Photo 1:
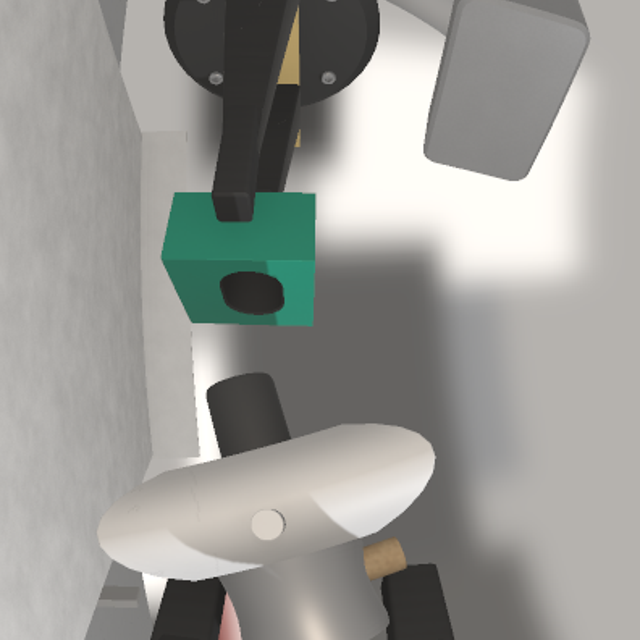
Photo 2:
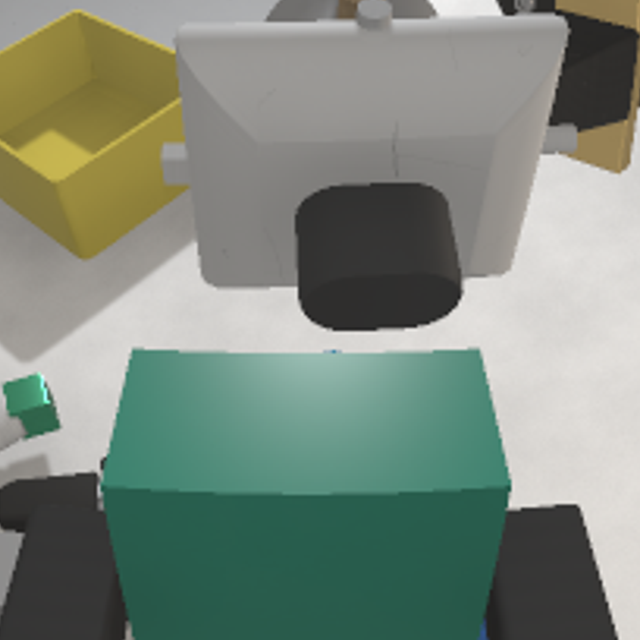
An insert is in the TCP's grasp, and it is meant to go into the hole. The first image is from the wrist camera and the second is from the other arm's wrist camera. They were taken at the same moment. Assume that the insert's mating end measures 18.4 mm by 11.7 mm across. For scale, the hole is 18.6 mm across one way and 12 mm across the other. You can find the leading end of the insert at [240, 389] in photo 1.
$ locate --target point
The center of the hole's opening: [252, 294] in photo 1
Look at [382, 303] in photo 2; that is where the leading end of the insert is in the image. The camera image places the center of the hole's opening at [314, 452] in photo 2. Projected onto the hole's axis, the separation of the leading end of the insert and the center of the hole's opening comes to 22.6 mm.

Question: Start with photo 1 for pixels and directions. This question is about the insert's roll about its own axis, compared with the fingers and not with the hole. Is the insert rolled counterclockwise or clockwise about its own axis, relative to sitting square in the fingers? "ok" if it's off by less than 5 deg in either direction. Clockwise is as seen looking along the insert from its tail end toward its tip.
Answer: ok
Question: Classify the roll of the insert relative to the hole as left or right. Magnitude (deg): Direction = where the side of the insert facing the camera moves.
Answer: 0 deg
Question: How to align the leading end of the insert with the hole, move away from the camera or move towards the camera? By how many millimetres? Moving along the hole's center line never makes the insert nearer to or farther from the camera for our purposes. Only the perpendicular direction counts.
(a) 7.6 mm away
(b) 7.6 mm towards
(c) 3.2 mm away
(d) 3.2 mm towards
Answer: a
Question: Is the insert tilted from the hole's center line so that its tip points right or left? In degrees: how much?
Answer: 18 deg left
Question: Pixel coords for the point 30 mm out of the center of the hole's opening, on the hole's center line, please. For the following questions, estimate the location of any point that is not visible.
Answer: [242, 439]
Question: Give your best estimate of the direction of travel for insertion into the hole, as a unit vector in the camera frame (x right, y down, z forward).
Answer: [0.02, -0.85, 0.53]
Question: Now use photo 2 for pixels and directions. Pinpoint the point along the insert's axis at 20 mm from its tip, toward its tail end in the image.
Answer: [366, 170]
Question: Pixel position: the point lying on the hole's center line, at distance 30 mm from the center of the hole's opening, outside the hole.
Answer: [312, 266]
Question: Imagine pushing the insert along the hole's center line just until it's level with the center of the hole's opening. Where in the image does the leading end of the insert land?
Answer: [398, 450]
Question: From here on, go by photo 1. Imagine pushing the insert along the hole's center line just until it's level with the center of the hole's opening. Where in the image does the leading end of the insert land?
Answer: [249, 276]
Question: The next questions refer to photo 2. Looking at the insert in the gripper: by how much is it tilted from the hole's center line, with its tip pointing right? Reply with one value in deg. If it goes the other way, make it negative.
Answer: 1
